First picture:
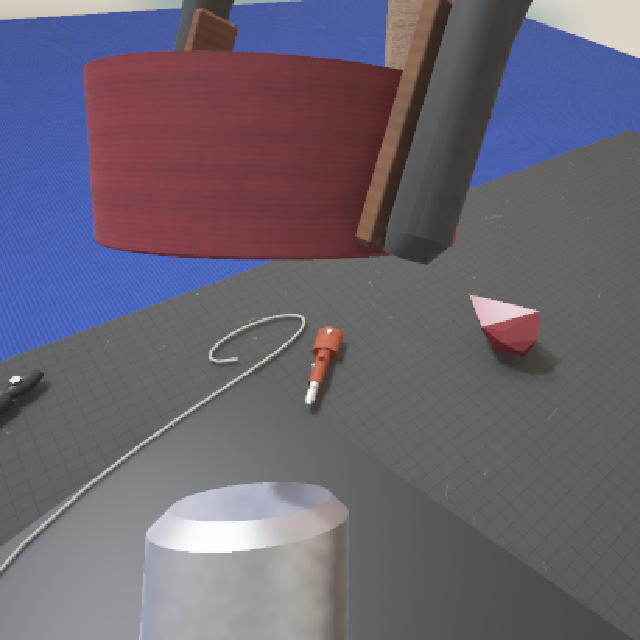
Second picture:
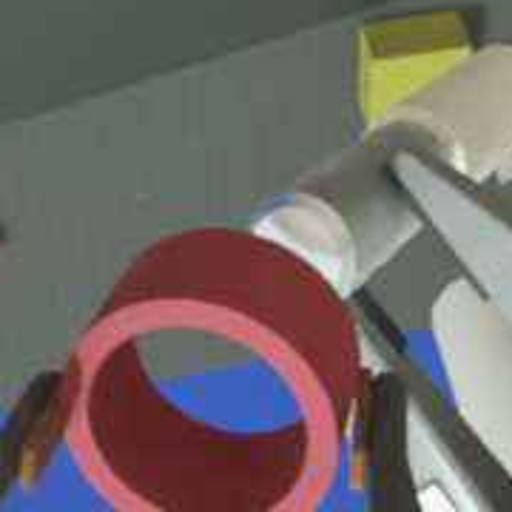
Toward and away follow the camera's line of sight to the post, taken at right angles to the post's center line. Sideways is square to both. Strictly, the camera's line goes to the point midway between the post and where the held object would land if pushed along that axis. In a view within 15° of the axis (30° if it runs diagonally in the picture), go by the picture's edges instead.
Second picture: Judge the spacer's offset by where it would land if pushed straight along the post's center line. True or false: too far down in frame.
True
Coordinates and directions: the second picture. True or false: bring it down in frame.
False
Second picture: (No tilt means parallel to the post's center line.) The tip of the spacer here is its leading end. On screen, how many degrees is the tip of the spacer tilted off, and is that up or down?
18°, up
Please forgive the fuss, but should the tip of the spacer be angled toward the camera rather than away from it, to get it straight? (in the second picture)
Yes
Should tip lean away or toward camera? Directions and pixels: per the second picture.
toward
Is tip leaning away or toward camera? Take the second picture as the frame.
away
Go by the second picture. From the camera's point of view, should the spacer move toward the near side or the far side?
Toward the far side.
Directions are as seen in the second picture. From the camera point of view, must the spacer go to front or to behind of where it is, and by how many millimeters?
To behind, 4.2 mm
